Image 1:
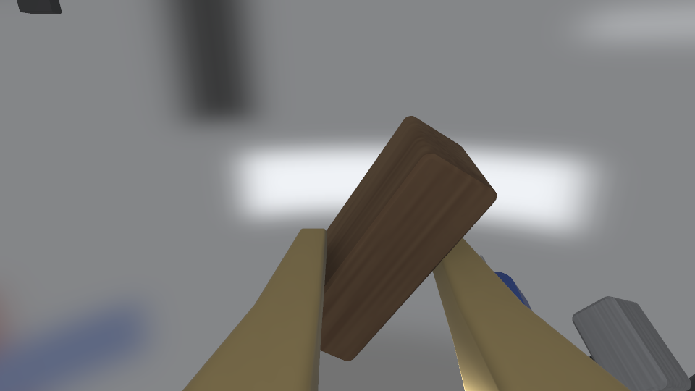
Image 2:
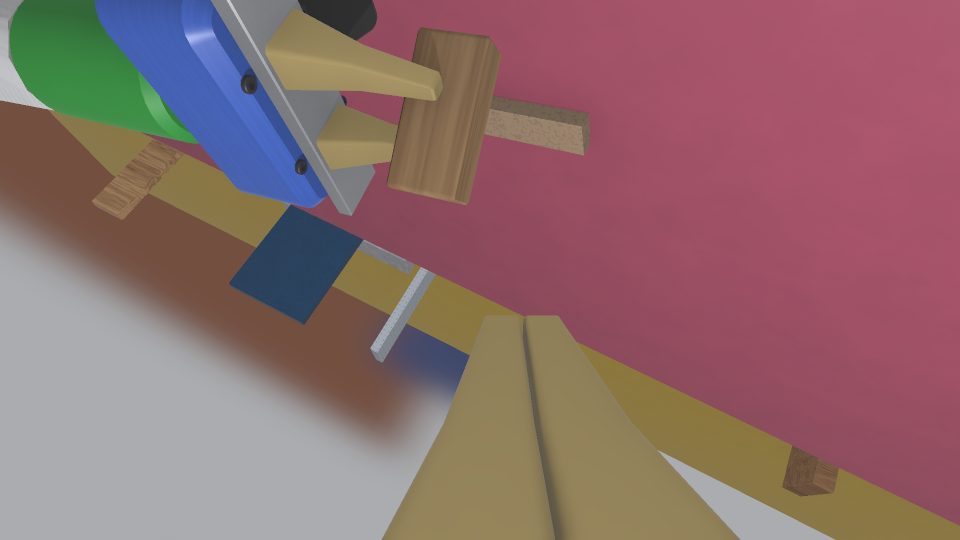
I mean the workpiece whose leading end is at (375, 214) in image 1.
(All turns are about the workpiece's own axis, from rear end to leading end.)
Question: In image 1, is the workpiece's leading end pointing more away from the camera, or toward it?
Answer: Away
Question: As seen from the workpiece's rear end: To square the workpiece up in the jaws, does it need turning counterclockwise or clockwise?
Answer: Counterclockwise
